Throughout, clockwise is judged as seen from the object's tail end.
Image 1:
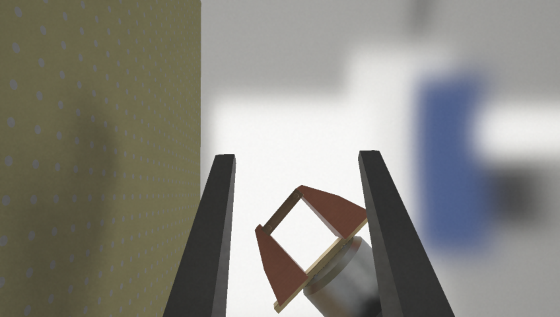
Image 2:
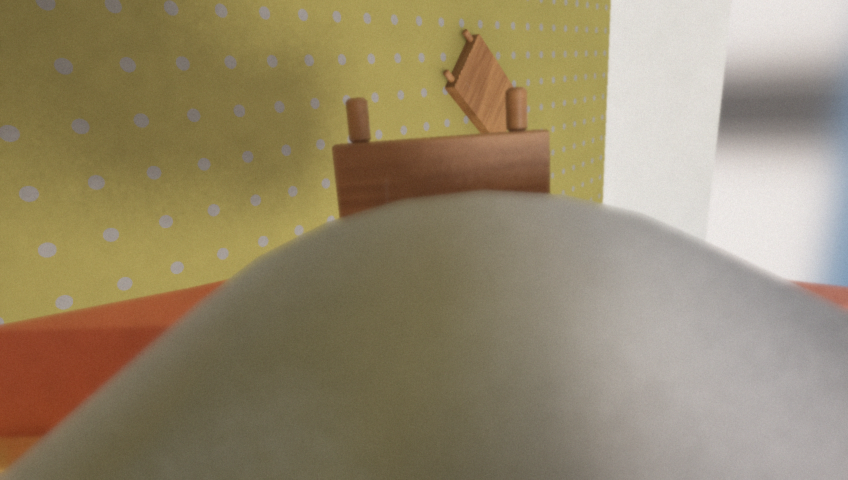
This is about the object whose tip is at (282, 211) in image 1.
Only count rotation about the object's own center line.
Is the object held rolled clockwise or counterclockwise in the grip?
clockwise

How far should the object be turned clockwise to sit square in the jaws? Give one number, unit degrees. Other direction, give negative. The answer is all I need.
-6

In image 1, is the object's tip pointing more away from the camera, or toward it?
toward
